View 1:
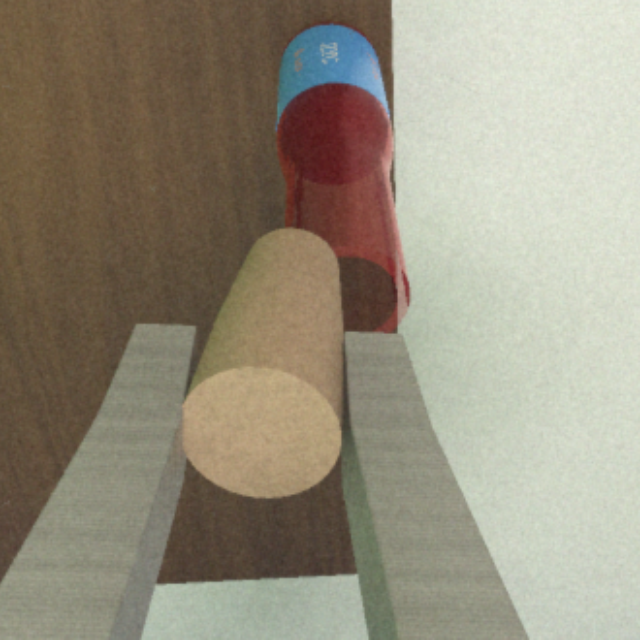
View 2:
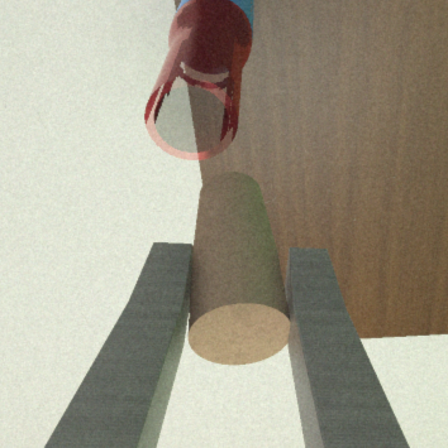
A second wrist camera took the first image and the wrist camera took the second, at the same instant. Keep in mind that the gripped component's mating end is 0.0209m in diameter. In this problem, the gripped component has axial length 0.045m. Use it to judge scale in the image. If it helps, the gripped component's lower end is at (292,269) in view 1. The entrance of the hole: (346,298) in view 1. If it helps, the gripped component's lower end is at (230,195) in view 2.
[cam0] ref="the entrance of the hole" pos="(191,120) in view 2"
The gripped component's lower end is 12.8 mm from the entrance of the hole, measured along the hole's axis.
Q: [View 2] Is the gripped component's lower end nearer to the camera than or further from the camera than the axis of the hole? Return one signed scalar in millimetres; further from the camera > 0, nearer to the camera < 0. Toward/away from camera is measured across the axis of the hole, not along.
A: 14.6

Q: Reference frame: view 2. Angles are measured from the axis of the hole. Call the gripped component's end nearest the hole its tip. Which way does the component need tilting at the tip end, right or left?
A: Right

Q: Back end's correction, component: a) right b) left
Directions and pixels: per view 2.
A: b

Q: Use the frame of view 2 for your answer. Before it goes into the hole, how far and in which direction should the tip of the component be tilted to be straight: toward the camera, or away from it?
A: 6° away from the camera
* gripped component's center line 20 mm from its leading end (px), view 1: (280,331)
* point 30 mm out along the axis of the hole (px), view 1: (355,405)
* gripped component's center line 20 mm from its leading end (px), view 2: (234,249)
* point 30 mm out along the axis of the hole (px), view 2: (177,179)
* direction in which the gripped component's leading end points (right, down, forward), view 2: [-0.10, -0.60, 0.80]
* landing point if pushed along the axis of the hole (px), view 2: (232,170)
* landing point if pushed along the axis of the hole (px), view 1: (292,231)

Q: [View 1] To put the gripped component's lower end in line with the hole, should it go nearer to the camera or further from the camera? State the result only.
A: further

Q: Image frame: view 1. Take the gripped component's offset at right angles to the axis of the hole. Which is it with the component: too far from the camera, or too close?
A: Too close to the camera, 17.2 mm.
